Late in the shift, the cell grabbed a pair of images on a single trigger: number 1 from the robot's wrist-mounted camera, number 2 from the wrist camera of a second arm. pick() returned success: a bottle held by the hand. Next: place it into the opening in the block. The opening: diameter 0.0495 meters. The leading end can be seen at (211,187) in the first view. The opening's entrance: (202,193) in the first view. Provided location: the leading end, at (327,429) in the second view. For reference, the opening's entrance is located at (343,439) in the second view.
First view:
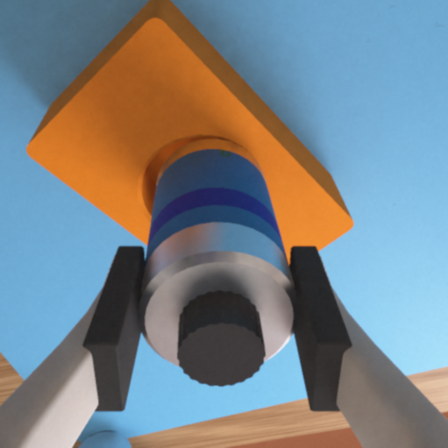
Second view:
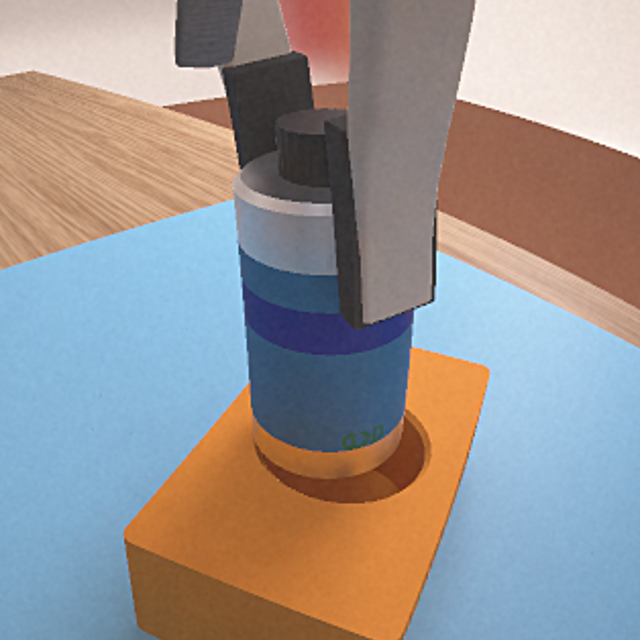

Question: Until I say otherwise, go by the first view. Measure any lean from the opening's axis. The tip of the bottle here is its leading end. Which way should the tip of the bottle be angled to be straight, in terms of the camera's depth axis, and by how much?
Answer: Toward the camera, 4°
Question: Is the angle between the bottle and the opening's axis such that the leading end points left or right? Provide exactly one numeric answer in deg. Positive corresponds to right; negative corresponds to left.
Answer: 1
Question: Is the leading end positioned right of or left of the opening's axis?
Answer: Right
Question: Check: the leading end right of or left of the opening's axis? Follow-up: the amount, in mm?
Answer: Right, 4 mm
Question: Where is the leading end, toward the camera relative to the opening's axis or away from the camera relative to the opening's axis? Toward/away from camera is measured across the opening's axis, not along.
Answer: Toward
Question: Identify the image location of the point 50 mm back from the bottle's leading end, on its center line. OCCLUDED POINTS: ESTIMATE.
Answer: (215,260)
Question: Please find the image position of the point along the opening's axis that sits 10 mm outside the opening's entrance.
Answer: (202,206)
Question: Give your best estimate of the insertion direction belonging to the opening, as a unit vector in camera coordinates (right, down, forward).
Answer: [-0.05, -0.57, 0.82]
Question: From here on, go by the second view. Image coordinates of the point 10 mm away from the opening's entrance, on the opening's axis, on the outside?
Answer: (346,411)
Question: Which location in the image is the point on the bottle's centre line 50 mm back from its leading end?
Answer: (328,277)
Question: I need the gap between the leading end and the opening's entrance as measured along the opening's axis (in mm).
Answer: 2 mm
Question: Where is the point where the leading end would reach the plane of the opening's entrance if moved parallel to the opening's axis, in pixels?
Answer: (326,434)
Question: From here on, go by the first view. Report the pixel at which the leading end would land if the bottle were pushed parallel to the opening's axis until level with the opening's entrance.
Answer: (210,185)
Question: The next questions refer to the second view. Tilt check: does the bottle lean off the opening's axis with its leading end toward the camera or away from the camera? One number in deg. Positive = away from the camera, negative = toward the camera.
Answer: 3
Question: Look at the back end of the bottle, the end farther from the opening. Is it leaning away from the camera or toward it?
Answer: Toward it
